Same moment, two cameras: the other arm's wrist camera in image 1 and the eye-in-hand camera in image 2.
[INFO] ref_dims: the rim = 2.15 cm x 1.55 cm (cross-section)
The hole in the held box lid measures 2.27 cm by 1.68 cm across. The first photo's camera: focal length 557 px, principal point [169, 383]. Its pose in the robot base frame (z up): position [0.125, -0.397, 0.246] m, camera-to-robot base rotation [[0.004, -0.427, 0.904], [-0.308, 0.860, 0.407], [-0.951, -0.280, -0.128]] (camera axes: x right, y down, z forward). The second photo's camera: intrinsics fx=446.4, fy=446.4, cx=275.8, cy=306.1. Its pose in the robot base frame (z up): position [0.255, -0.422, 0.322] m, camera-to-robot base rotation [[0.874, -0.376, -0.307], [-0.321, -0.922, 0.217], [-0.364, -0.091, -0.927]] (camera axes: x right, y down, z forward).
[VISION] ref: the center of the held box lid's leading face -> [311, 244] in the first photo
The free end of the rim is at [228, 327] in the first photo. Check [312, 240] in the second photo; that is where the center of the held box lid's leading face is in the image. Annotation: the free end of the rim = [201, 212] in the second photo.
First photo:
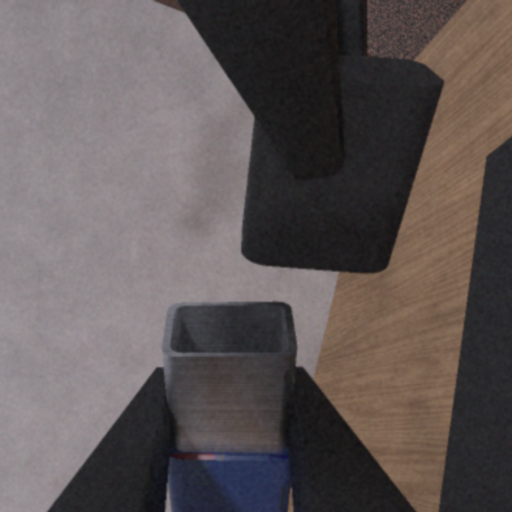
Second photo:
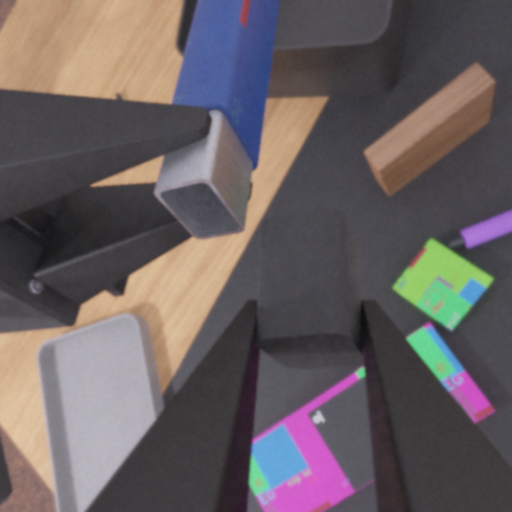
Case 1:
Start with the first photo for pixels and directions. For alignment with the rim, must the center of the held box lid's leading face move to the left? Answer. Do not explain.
Yes
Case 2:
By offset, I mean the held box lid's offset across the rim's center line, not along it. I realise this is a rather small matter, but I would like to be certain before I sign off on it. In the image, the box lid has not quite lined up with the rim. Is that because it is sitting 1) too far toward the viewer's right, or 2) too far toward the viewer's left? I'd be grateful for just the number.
1
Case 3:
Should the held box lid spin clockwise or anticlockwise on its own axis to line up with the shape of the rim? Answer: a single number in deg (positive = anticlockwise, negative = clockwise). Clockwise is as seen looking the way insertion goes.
2
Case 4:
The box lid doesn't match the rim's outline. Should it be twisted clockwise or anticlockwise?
anticlockwise
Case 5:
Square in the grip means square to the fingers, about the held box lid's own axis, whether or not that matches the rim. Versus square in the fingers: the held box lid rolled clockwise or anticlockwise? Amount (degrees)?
Anticlockwise, 16°
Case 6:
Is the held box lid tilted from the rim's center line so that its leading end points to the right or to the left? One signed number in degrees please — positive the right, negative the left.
-5
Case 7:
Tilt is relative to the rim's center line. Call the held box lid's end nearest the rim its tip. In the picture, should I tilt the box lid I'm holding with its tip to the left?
No
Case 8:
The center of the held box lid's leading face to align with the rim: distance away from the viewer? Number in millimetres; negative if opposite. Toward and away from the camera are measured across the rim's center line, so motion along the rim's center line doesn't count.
-25
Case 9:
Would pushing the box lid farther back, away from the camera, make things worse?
Yes
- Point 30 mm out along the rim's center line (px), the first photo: [229, 139]
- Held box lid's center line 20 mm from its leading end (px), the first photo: [333, 135]
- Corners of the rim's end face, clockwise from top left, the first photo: [168, 302], [290, 301], [299, 356], [160, 356]
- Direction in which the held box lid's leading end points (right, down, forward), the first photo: [-0.02, 0.77, 0.64]
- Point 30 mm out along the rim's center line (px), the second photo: [180, 320]
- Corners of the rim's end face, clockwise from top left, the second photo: [150, 190], [207, 176], [247, 231], [196, 241]
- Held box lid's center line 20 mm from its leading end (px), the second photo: [312, 312]
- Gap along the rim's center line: 2 mm
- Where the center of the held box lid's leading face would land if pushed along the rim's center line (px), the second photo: [312, 232]
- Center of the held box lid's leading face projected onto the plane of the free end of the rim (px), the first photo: [310, 255]
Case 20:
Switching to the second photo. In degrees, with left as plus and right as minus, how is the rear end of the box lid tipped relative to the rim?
-4°
